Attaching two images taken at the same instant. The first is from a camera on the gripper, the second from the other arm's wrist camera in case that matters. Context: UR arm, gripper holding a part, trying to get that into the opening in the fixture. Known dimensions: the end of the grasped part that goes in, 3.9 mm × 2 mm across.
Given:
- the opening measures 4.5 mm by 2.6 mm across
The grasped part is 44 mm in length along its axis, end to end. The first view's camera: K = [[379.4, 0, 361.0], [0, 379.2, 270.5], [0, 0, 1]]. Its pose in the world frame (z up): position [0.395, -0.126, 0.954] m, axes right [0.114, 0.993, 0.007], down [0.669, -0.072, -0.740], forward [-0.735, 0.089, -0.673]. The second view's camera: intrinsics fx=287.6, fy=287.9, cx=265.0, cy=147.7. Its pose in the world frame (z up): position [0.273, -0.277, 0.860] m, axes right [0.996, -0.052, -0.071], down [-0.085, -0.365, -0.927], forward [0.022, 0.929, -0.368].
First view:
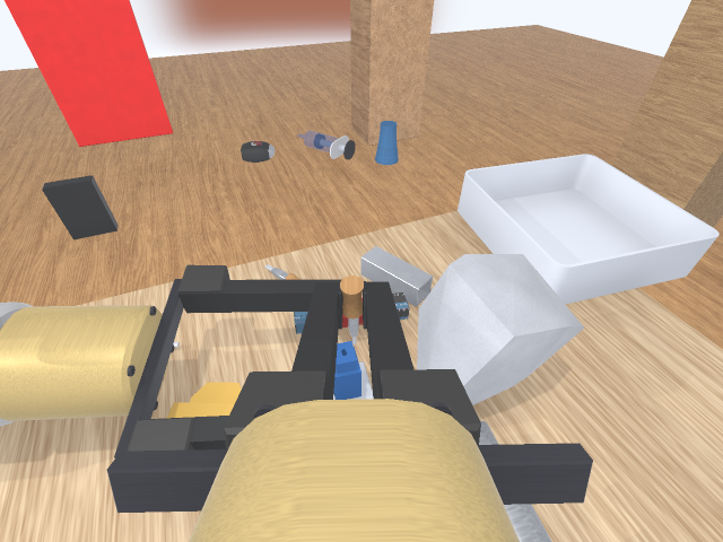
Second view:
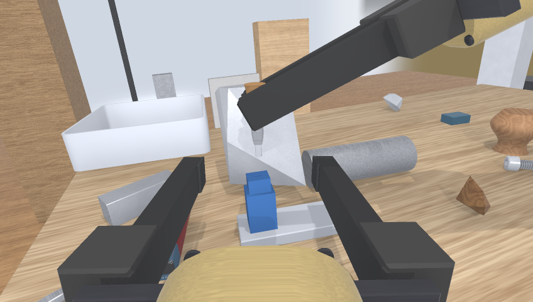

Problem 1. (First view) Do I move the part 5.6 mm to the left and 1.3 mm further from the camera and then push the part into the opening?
Not yet. Twist the part 13° anticlockwise, as seen from its back end. Then make that move, and push it straight in.
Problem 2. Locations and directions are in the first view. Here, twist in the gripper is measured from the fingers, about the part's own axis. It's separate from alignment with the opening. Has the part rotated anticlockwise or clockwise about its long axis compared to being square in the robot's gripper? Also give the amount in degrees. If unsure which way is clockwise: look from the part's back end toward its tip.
Can't tell exactly from this view: somewhere between 25° clockwise and 13° anticlockwise. A closer look or another angle would help.
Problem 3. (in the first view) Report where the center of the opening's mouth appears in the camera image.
[344, 352]
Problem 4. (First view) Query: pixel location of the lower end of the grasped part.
[354, 342]
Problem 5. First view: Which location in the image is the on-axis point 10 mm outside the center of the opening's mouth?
[343, 341]
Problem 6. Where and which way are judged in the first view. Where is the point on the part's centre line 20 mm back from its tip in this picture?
[353, 318]
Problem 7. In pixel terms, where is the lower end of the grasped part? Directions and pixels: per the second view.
[258, 156]
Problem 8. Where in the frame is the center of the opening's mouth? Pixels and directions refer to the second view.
[257, 175]
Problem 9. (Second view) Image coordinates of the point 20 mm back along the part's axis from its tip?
[257, 124]
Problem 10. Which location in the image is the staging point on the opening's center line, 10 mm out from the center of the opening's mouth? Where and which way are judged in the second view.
[256, 160]
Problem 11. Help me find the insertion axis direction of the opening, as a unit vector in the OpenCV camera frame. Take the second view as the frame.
[0.07, 0.93, 0.37]
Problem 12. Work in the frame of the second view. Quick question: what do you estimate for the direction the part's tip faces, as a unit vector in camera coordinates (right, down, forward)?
[0.04, 0.92, 0.39]
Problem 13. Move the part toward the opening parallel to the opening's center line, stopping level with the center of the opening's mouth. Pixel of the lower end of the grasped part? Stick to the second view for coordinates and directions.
[260, 171]
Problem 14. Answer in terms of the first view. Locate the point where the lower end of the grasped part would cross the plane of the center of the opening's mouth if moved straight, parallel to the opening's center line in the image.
[354, 353]
